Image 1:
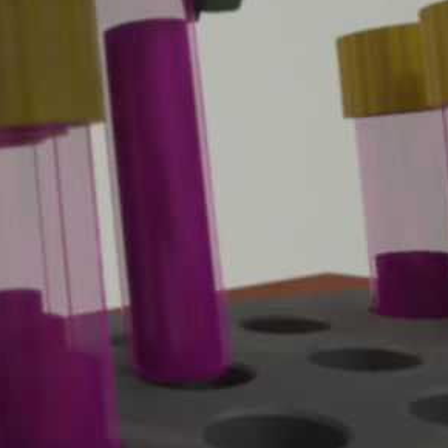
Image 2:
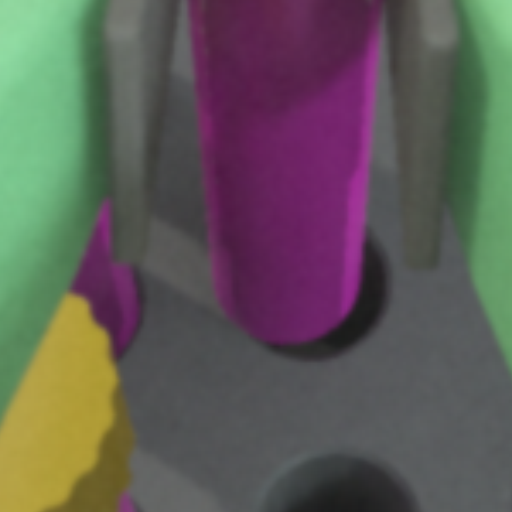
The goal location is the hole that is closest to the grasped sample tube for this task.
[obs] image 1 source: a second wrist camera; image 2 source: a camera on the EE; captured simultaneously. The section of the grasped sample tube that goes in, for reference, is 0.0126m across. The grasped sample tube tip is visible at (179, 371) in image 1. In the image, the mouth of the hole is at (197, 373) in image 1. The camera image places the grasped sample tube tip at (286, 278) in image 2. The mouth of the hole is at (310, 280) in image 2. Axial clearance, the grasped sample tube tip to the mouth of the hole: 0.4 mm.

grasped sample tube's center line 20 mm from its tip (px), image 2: (286, 170)

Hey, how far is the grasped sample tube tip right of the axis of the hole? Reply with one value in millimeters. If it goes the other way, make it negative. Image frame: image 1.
-2.1

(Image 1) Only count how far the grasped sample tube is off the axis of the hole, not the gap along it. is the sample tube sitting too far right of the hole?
no
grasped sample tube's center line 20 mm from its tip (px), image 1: (163, 211)
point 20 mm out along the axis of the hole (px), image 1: (181, 213)

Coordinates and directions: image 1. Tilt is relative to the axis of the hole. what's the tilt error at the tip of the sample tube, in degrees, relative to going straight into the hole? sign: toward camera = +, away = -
+3°

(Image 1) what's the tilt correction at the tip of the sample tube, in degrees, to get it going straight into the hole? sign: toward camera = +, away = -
-3°
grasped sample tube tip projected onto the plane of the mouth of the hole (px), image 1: (179, 374)

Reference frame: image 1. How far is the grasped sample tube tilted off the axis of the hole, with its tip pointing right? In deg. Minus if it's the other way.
1
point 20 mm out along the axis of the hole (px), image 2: (313, 185)
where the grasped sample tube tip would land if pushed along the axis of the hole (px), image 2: (286, 279)

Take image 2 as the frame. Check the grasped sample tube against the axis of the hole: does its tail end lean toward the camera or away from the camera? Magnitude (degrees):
3 degrees away

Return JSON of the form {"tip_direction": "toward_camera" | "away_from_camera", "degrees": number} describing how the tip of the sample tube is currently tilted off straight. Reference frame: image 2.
{"tip_direction": "toward_camera", "degrees": 3}

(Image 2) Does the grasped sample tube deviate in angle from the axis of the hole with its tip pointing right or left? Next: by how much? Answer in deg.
0 degrees
